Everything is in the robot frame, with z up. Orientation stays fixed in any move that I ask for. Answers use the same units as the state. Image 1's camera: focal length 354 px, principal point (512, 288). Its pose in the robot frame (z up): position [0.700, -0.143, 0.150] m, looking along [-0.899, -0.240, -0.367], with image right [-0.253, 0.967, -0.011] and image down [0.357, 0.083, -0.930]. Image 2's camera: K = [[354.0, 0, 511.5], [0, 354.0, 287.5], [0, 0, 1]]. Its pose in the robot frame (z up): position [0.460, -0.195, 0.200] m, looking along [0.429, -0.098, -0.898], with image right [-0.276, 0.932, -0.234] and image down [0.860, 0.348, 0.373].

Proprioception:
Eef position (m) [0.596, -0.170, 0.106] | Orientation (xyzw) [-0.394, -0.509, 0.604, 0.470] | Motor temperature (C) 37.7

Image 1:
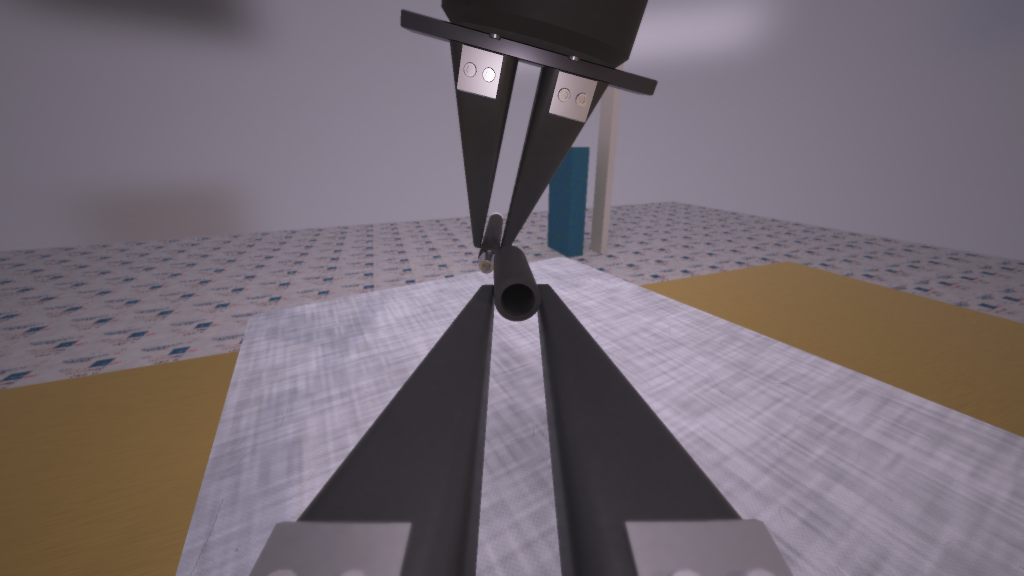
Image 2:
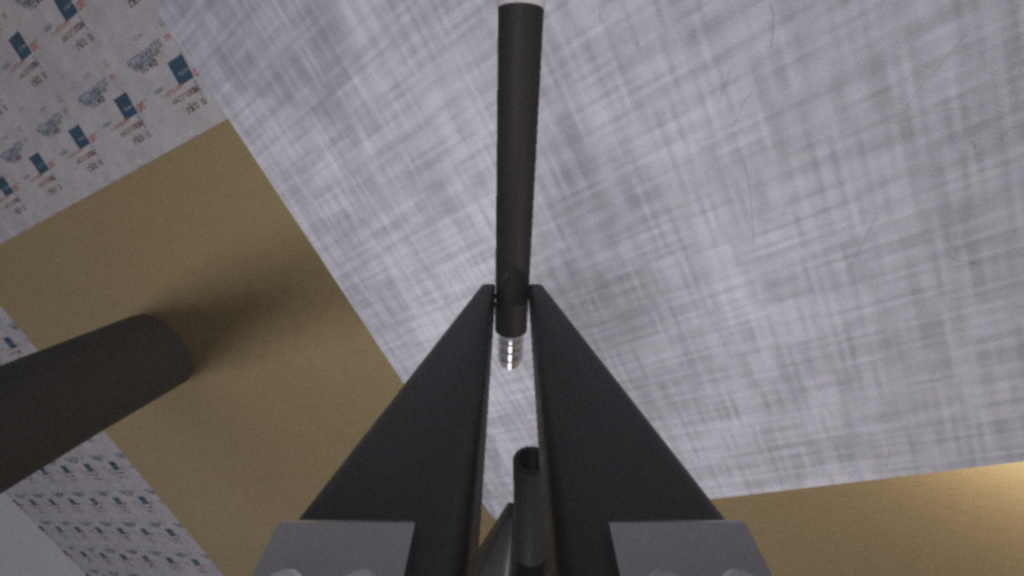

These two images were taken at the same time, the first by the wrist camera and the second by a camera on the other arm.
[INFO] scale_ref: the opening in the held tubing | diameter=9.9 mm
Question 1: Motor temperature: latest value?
37.7 C
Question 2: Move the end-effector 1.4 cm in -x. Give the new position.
[0.582, -0.170, 0.106]
